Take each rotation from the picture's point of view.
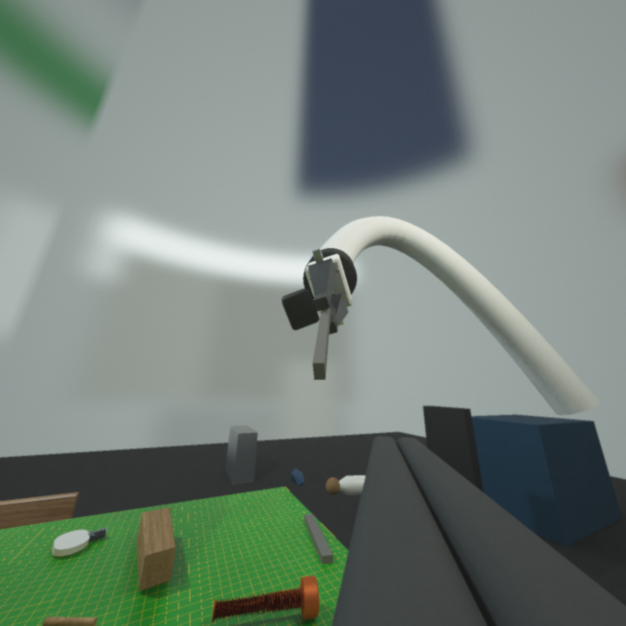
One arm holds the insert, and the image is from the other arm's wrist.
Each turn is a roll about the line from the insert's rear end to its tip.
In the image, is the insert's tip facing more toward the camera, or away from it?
Toward
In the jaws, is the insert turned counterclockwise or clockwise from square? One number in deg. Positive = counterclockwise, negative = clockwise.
-14.3
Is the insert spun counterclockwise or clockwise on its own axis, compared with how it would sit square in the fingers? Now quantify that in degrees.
Clockwise, 14.3°
